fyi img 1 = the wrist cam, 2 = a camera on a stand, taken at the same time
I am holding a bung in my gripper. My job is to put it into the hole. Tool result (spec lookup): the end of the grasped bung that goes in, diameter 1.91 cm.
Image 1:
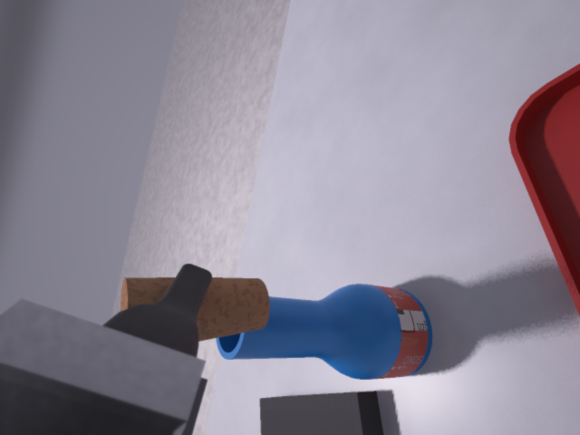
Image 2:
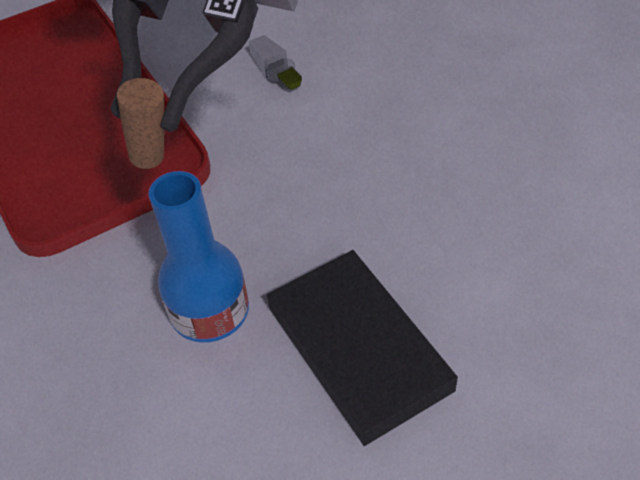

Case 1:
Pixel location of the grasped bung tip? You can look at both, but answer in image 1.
(258, 303)
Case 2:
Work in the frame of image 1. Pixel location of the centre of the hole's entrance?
(229, 325)
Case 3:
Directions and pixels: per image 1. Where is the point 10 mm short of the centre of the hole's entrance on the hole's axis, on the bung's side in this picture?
(205, 324)
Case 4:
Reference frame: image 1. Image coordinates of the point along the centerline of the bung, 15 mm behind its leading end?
(215, 307)
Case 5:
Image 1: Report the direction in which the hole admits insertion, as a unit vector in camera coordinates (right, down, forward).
[0.81, 0.20, 0.55]
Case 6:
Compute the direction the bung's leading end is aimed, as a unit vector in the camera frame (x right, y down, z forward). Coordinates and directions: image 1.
[0.86, 0.04, 0.50]
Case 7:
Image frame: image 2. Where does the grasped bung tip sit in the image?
(146, 155)
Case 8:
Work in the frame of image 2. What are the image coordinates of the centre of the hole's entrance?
(174, 190)
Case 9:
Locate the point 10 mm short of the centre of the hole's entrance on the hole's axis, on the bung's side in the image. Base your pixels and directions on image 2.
(170, 175)
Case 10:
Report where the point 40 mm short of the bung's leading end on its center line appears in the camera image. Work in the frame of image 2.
(140, 95)
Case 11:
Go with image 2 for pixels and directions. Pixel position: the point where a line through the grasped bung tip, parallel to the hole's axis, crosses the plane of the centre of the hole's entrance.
(147, 159)
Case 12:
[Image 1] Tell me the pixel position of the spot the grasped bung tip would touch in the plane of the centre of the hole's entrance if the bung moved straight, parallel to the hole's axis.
(265, 303)
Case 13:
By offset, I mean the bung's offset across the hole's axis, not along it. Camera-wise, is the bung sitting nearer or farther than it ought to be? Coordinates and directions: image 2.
farther
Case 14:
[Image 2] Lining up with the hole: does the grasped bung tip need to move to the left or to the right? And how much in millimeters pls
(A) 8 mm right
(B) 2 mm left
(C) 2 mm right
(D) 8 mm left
A
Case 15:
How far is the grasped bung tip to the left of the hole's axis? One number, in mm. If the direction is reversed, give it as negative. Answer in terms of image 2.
8
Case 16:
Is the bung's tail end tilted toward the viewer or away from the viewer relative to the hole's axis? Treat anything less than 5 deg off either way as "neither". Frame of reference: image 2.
Toward
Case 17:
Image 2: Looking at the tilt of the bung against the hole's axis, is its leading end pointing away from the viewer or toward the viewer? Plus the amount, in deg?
Away, 6 deg
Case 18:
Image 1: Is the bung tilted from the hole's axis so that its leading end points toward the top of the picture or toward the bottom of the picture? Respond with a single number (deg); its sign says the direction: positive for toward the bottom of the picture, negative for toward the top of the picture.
-8
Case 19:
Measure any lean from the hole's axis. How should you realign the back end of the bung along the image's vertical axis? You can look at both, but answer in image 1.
Tilt it up
